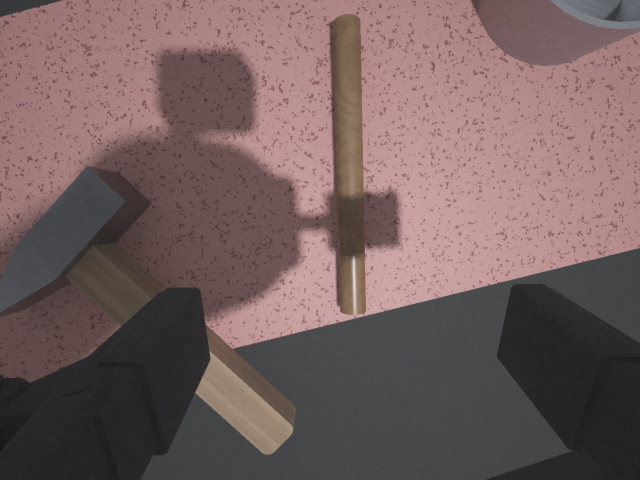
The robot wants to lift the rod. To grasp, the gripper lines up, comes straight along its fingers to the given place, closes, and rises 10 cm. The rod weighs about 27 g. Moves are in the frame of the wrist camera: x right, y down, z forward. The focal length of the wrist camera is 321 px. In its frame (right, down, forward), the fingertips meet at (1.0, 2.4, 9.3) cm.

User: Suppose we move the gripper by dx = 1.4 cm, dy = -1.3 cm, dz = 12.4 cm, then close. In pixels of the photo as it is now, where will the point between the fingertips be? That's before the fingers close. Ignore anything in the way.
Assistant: (354, 256)

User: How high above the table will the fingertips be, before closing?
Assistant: 0.7 cm

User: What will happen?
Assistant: It's held firmly, and lifts cleanly.

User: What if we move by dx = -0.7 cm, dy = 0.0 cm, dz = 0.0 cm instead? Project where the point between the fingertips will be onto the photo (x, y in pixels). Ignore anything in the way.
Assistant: (328, 324)

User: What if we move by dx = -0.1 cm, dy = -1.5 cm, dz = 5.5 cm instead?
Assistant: (338, 259)

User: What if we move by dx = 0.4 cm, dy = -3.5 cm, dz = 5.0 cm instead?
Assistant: (352, 216)

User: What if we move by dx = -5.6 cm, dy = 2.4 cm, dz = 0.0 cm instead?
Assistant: (162, 407)
